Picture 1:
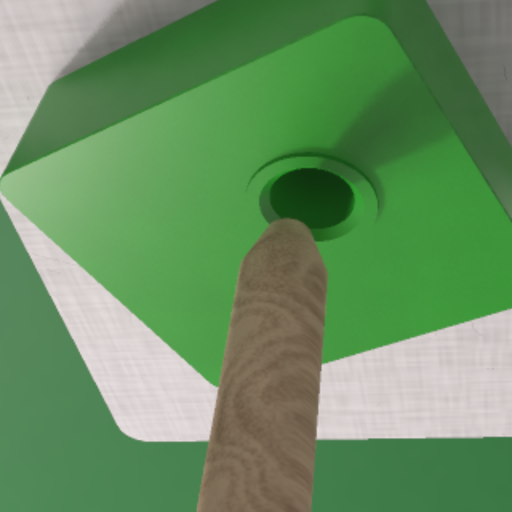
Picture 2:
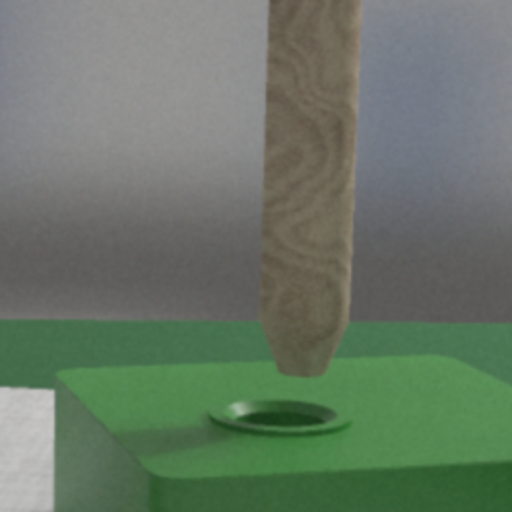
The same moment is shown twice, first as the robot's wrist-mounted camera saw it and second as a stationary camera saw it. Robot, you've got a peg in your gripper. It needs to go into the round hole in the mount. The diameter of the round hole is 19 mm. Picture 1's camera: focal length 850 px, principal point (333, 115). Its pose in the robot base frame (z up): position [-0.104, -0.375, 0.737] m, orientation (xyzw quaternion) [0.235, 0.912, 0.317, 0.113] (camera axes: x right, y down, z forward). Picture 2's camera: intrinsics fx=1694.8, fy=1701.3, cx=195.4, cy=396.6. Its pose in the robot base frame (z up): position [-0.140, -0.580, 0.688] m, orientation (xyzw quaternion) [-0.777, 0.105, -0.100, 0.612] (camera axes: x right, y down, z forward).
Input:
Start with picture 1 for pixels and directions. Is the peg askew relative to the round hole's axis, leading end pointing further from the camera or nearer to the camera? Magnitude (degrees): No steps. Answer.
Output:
0.0 deg

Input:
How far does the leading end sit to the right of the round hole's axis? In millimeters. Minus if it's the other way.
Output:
-4.1

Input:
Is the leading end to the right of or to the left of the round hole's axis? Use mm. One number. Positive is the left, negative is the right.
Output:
4.1
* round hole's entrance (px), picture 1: (311, 205)
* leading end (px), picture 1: (288, 234)
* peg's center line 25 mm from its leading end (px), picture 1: (276, 332)
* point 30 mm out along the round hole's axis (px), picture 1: (299, 317)
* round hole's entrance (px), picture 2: (280, 412)
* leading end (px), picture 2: (302, 372)
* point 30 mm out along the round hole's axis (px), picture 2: (286, 265)
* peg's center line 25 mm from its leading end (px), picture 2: (306, 248)
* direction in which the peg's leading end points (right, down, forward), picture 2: [-0.02, 0.97, 0.23]
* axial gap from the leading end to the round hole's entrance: 8.8 mm
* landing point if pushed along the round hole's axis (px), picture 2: (300, 414)
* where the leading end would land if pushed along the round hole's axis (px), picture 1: (292, 204)
